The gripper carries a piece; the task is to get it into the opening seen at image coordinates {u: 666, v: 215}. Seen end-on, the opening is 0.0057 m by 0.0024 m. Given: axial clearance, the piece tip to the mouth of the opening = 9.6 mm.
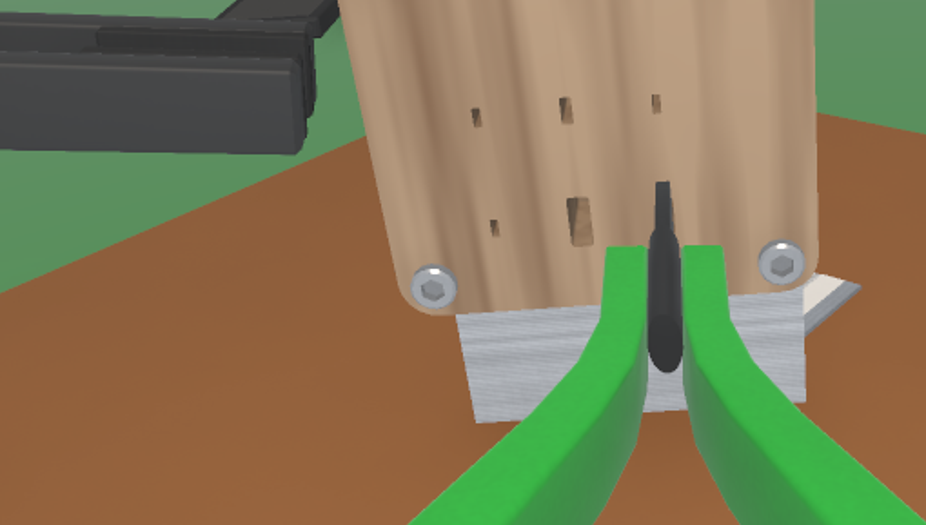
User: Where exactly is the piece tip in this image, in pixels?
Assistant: (664, 198)
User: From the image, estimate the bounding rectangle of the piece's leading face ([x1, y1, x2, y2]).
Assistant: [655, 180, 673, 216]
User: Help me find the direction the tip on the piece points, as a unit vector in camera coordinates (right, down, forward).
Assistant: [0.01, -0.48, 0.88]
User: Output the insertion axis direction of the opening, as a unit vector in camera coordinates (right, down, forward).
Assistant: [0.01, -0.48, 0.88]
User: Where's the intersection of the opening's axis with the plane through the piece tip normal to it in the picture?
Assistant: (666, 246)
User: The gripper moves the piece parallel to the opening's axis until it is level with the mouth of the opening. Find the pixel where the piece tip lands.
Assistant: (663, 169)
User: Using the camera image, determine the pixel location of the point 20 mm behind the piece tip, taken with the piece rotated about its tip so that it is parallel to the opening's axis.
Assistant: (664, 270)
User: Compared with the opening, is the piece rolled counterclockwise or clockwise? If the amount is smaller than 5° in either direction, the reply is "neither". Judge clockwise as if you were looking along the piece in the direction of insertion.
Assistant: neither
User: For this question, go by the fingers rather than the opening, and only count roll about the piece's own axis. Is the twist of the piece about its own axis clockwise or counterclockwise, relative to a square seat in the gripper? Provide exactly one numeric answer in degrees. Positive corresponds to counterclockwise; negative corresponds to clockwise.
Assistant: +4.8
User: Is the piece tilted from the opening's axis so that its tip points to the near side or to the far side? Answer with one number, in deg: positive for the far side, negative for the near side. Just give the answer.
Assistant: 0.0
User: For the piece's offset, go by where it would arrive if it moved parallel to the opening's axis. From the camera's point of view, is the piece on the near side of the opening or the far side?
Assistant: The near side.
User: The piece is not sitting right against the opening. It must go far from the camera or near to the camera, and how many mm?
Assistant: Far from the camera, by 7.2 mm.
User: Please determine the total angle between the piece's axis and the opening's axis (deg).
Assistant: 0.0°
